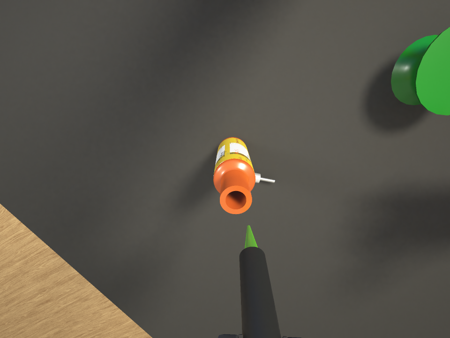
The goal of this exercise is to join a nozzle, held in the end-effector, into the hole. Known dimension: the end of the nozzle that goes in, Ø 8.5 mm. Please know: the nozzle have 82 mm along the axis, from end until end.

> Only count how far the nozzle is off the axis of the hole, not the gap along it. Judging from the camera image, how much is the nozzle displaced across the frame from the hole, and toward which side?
6.0 mm toward the right

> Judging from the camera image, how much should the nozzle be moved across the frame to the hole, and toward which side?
6.0 mm toward the left

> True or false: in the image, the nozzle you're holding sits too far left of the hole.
False

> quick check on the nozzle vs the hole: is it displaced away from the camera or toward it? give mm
away from the camera, 16.8 mm

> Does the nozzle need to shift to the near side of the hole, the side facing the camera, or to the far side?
near

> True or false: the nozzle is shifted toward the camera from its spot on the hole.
False
